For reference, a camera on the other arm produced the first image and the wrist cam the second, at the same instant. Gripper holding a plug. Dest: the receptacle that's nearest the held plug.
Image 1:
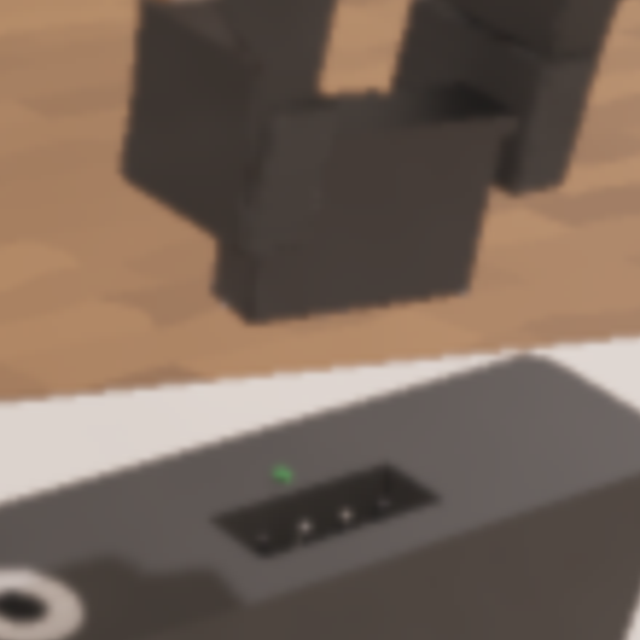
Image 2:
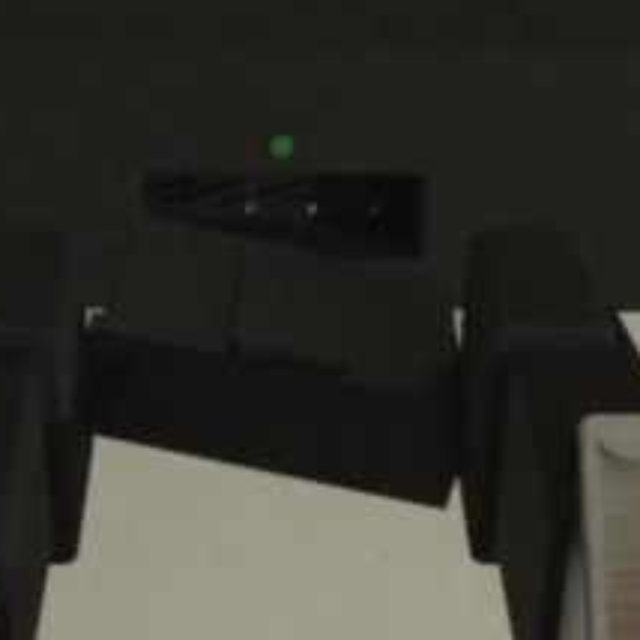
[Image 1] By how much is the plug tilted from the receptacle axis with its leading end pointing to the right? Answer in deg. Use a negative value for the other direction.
2.6

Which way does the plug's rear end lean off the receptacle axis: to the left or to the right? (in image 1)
left

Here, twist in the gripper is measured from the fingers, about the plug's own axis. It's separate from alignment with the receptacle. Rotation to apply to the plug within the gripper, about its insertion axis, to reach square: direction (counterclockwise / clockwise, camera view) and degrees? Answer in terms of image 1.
counterclockwise, 12.7°

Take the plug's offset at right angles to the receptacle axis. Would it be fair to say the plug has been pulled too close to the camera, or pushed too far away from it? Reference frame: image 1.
pushed

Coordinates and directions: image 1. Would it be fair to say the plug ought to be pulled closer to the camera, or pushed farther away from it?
pulled

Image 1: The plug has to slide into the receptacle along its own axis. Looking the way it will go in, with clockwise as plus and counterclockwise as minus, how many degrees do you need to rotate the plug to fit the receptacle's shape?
-12.7°

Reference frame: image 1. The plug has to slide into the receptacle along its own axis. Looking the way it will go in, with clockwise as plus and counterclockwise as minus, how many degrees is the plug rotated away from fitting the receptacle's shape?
+12.7°

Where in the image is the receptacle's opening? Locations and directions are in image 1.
x=328, y=509

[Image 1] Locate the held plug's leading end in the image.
x=340, y=294

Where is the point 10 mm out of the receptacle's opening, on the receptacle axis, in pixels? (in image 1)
x=347, y=427

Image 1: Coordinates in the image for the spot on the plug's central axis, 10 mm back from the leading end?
x=356, y=202

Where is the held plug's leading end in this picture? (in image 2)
x=281, y=291

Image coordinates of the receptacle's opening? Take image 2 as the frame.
x=281, y=216

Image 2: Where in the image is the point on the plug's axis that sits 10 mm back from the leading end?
x=276, y=353

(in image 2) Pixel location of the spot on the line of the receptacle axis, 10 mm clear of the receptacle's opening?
x=281, y=268

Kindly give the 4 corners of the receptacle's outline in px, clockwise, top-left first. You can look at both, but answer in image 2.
x=133, y=171, x=429, y=173, x=424, y=259, x=136, y=257

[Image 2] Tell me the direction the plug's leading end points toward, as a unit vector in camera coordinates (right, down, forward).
[0.03, -0.49, 0.87]

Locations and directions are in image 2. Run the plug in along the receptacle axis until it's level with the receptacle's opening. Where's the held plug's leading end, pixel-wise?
x=281, y=167

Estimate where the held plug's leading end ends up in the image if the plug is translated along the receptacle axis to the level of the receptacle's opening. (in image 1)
x=296, y=486

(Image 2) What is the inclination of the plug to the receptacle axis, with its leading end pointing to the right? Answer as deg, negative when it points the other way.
2.1

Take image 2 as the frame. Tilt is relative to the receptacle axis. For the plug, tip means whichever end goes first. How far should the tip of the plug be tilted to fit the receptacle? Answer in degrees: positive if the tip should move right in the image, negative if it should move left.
-2.1°
